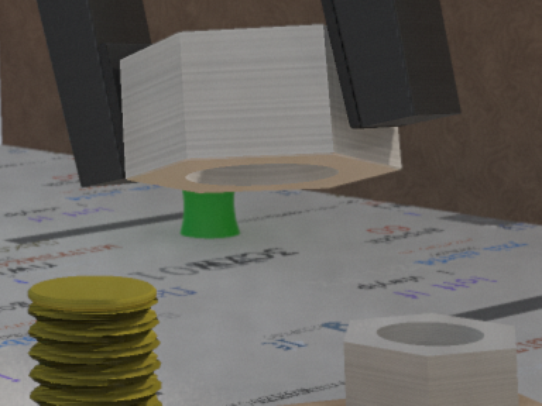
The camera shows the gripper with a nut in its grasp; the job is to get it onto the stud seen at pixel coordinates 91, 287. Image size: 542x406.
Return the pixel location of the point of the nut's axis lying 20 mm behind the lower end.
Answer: [253, 55]
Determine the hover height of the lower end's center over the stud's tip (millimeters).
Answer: 23.2 mm
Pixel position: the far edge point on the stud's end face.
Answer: [93, 275]
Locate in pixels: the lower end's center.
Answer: [261, 175]
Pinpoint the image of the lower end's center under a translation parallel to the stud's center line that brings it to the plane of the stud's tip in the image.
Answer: [267, 316]
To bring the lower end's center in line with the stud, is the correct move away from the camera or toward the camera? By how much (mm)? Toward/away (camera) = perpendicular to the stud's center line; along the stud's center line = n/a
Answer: Away, 23.3 mm
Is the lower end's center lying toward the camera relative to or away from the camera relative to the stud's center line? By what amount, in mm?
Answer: Toward, 23.3 mm
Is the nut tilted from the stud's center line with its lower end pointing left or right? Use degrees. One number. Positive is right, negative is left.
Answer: +1
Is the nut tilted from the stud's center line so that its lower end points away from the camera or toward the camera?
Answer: Toward
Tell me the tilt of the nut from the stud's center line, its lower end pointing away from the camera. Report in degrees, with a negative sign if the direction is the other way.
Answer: -17
